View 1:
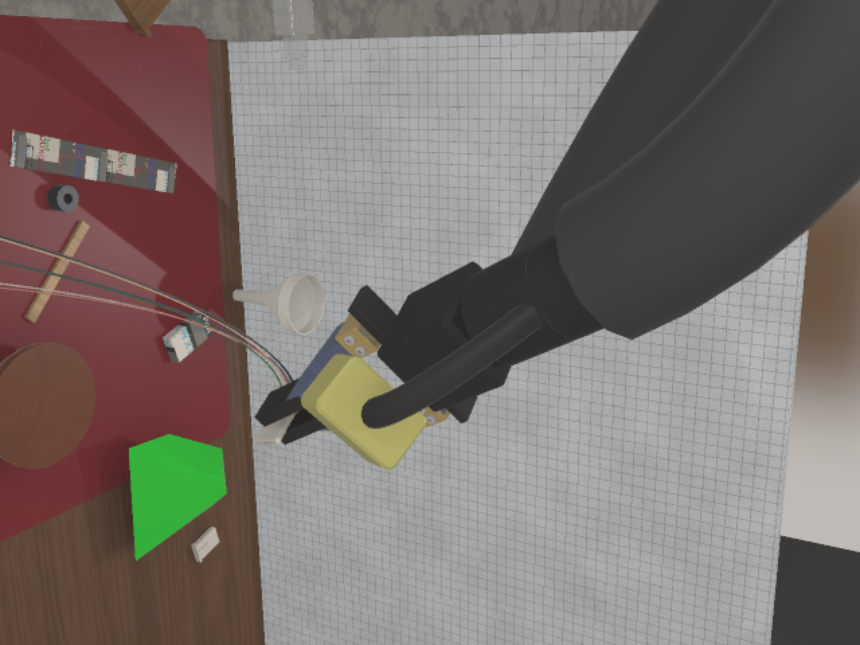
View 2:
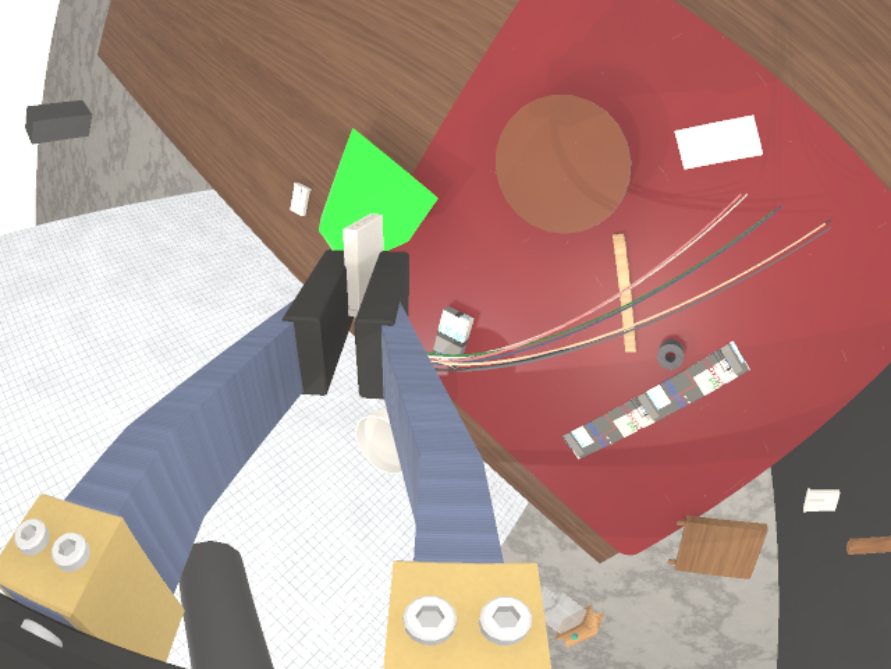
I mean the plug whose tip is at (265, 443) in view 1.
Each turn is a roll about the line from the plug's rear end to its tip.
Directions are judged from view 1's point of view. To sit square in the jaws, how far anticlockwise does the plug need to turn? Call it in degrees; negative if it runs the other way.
19
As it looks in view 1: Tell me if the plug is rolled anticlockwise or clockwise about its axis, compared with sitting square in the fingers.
clockwise
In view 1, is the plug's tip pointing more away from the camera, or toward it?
toward
